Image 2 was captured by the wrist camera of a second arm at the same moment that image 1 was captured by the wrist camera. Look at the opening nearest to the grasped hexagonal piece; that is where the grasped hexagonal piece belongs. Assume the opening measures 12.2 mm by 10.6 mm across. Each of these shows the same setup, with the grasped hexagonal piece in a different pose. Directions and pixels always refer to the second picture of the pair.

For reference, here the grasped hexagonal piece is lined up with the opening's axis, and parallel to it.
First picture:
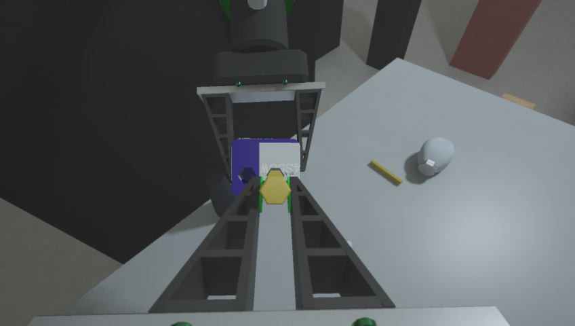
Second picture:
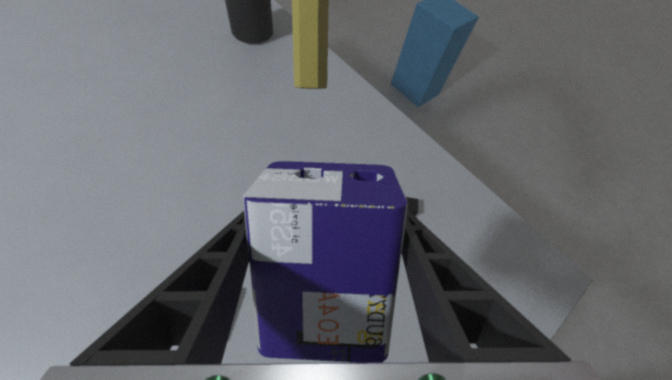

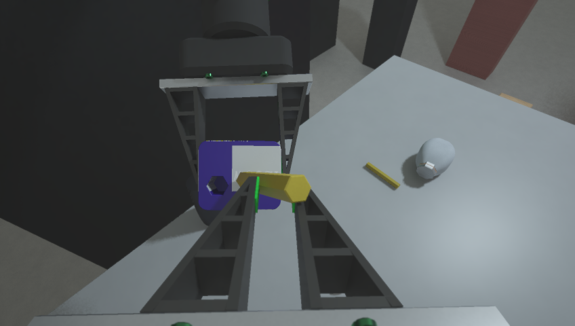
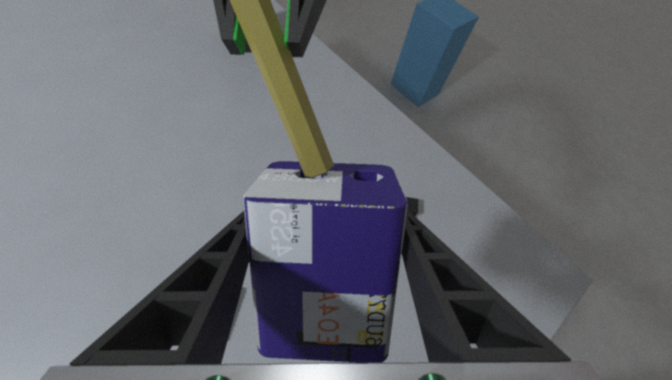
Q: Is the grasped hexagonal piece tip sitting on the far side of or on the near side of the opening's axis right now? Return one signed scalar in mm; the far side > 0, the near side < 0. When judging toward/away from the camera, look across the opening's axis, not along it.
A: -3.7
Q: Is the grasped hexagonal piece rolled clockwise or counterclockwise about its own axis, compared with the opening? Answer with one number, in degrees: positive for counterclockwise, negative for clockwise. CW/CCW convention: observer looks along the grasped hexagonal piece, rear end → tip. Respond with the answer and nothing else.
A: 3
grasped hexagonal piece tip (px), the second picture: (320, 171)
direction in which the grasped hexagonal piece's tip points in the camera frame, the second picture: [0.35, 0.87, 0.35]
